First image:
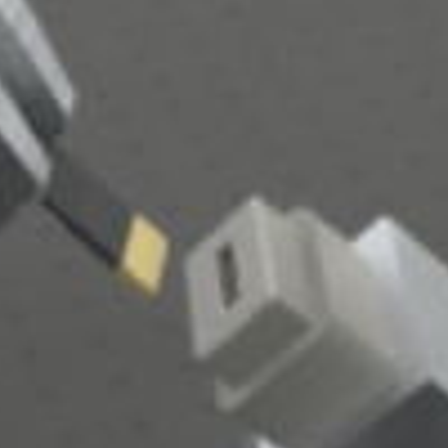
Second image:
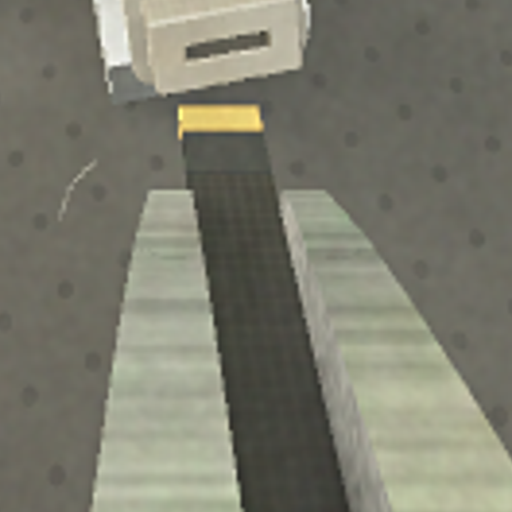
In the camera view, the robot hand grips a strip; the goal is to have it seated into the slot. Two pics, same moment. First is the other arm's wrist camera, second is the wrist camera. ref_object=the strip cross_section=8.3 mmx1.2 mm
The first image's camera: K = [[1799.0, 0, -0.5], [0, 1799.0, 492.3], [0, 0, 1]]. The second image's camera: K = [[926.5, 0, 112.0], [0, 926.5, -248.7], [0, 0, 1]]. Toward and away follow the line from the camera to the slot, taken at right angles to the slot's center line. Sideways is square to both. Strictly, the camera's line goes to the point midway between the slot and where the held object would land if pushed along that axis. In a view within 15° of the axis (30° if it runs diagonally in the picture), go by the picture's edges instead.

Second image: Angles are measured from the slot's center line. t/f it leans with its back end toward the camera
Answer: true
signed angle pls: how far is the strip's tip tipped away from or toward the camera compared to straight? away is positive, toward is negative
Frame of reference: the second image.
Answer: +3°
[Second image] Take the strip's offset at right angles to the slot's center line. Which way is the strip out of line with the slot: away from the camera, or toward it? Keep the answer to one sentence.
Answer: It is out of line away from the camera.
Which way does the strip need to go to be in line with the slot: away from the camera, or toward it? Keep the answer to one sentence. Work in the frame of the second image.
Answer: It needs to go toward the camera.
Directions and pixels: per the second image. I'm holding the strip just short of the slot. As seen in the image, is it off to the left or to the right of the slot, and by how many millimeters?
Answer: To the left, 3.4 mm
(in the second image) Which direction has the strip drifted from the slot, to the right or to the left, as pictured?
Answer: It has drifted to the left.
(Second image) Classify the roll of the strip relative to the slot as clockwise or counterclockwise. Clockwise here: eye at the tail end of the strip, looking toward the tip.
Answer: clockwise
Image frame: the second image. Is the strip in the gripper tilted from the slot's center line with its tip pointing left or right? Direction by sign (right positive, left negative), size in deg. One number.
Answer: 6
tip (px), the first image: (156, 270)
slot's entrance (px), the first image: (225, 275)
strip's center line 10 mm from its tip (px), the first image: (77, 198)
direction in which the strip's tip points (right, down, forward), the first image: [0.73, 0.59, 0.33]
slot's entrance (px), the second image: (227, 47)
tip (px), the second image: (217, 110)
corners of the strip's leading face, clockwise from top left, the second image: (179, 105), (256, 105), (256, 115), (178, 115)
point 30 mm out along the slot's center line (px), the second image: (319, 274)
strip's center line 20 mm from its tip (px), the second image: (243, 261)
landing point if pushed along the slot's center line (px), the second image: (210, 87)
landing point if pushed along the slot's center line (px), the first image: (186, 293)
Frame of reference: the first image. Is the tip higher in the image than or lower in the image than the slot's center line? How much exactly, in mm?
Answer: 3.4 mm lower
